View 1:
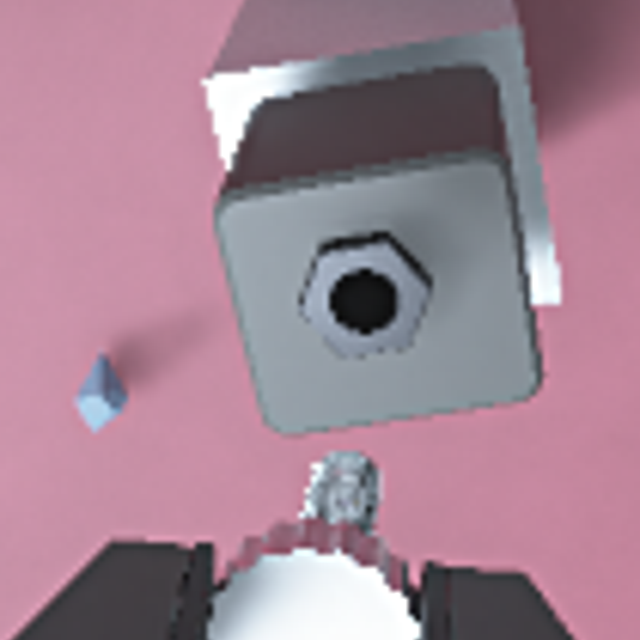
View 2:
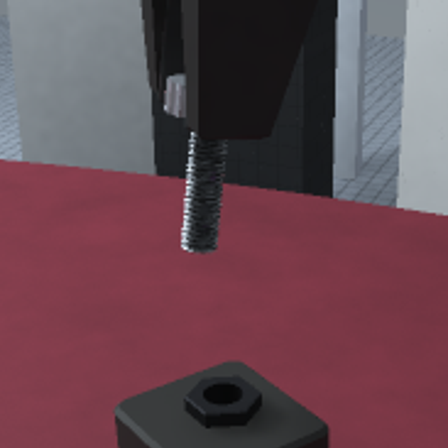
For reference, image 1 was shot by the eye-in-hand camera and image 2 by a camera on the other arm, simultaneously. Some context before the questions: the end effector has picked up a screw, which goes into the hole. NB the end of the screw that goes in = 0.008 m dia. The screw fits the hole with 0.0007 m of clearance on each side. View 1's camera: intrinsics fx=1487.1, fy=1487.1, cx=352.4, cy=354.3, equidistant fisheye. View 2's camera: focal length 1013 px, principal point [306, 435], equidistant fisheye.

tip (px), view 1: [347, 480]
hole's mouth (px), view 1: [364, 302]
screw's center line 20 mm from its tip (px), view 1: [329, 563]
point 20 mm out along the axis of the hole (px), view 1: [358, 373]
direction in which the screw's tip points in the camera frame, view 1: [0.09, -0.32, 0.94]
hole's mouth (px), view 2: [222, 393]
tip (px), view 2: [199, 248]
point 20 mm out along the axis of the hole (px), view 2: [220, 318]
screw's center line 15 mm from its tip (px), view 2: [205, 180]
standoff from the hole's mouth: 38 mm
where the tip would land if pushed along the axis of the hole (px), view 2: [205, 396]
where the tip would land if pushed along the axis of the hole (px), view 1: [360, 330]

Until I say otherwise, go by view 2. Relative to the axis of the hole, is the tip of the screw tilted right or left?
left

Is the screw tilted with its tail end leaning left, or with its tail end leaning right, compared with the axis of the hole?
right

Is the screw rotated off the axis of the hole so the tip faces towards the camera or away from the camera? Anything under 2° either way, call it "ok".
towards

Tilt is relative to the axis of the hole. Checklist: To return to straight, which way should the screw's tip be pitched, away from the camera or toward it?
The tip should be pitched 5.2° away from the camera.

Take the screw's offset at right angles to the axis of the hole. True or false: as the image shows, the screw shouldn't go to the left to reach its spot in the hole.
True

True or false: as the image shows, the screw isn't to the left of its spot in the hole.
False

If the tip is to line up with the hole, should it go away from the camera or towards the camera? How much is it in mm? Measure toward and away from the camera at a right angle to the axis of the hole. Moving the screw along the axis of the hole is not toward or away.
1 mm away
